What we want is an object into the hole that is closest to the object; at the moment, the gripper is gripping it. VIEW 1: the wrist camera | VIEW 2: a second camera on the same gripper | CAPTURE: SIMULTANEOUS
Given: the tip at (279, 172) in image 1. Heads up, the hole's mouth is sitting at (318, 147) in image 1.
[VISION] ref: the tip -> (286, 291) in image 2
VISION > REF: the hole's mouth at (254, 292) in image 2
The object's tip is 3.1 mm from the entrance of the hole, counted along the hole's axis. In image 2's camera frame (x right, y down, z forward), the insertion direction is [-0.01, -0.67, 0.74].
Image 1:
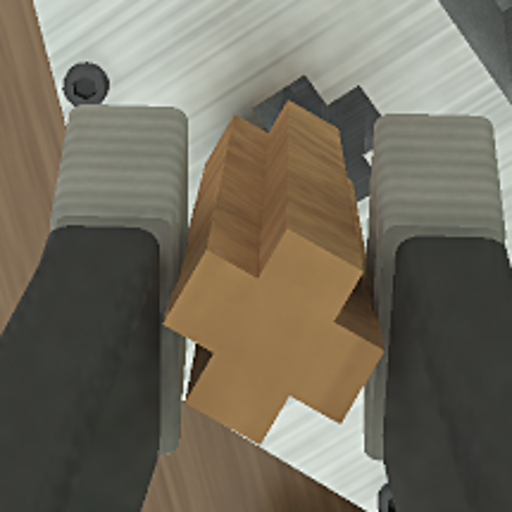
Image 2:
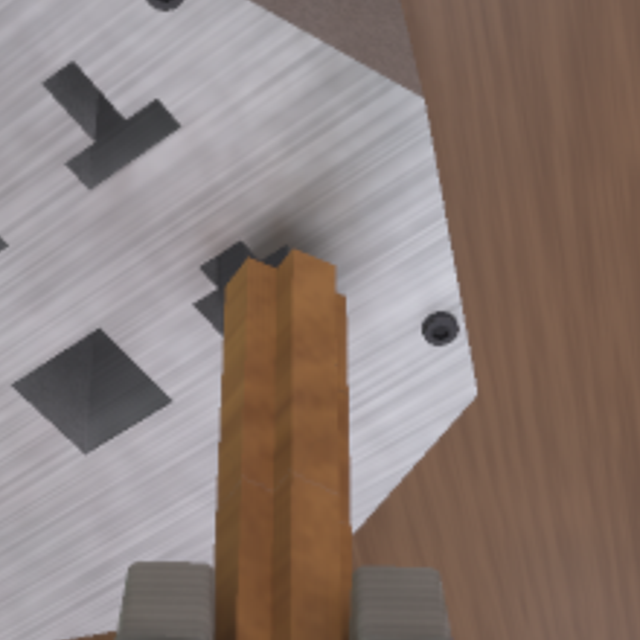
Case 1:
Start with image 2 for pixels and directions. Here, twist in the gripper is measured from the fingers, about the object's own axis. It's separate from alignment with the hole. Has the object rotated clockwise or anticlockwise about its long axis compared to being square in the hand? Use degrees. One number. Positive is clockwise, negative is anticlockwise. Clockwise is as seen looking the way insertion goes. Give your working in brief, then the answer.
Across its tip, its midline runs from (236, 272) to (334, 310)
Square in the fingers, that would run from (230, 290) to (342, 292)
So it's rolled about 28° clockwise
=> 28
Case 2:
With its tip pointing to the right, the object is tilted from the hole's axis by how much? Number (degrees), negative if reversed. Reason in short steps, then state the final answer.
Tip at (286, 291)
50 mm back along its center line: (282, 592)
If it were straight, that would be at (307, 536)
The difference has a component of 28.5 px to the left
At about 8.37 px/mm, that's 28.5 / 8.37 = 3.4 mm
Its rear end leans asin(3.4 / 50) = 4° that way, so its tip points to the right
=> 4
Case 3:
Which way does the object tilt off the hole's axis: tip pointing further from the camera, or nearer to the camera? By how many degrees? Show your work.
If it were straight, the object would be seen about 35° from end-on
It's seen about 47° from end-on
Its rear end leans 47 - 35 = 12° further from the camera, so its tip points nearer to the camera
=> 12° nearer
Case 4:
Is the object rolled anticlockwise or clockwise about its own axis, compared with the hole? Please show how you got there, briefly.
Across its tip, its midline runs from (236, 272) to (334, 310)
Matched to the hole, that would run from (253, 259) to (317, 322)
So it's rolled about 25° anticlockwise
=> anticlockwise
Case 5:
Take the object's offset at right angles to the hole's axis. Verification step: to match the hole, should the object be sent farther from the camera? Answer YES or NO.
YES
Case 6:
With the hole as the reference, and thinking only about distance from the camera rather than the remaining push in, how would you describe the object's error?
Closer to the camera than the target
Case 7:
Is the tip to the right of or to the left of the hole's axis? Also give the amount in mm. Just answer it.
4.6 mm right
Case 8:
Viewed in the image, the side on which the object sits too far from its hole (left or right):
Right
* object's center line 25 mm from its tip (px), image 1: (277, 208)
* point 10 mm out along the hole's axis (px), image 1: (314, 177)
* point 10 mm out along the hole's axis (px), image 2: (256, 333)
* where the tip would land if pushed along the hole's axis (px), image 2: (284, 278)
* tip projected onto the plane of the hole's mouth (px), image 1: (280, 163)
